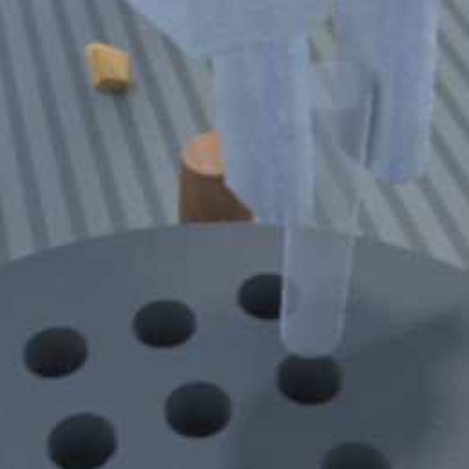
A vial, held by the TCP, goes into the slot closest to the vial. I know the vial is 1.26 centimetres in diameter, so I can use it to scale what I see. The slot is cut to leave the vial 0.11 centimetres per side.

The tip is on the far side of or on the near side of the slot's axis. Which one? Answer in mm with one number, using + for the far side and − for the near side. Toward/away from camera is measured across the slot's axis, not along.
2.7
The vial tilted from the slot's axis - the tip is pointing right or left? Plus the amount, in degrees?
0°
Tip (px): (310,337)
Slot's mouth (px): (308,377)
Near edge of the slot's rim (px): (306,405)
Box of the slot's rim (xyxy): [274, 351, 342, 405]
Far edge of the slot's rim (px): (311,351)
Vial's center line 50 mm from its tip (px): (327,149)
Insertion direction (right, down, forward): [0.01, 0.61, 0.79]
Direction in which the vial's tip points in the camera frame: [0.01, 0.61, 0.79]
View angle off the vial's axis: 40°
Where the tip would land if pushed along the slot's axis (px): (307,368)
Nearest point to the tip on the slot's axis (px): (311,347)
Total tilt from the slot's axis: 0°
